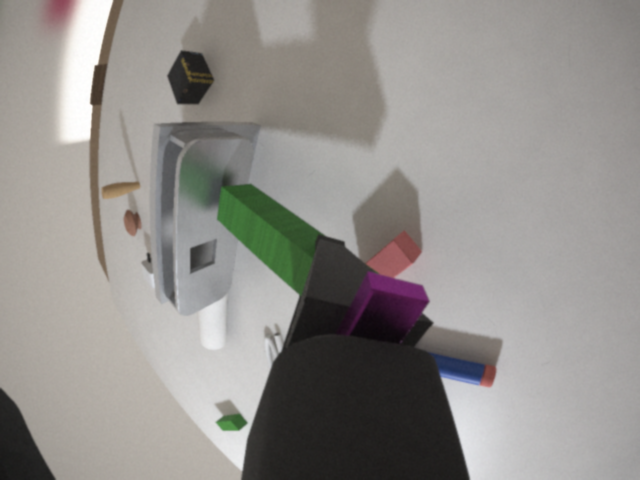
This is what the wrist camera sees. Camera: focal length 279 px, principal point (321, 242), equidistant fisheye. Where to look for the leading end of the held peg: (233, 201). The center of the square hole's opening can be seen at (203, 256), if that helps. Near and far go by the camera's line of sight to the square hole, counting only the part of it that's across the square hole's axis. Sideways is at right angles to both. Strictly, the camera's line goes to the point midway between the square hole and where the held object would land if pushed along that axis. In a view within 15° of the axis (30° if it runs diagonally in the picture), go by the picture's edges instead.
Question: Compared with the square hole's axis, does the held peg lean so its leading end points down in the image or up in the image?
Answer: up
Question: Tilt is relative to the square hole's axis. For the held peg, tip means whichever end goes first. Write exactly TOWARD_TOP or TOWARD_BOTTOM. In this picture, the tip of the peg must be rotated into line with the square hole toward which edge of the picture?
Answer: TOWARD_BOTTOM
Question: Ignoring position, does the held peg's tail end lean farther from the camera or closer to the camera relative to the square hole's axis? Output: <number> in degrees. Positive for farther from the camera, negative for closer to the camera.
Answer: -4.3
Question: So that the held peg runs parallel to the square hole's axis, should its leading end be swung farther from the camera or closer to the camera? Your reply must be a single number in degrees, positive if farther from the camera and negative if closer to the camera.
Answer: -4.3
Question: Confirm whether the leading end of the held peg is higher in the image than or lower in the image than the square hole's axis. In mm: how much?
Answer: 40 mm higher
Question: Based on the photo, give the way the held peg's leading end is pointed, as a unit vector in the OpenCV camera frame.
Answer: [-0.72, -0.52, 0.45]
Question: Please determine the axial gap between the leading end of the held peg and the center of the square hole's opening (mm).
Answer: 7
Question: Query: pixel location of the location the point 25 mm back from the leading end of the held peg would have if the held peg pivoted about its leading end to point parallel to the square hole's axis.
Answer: (260, 219)
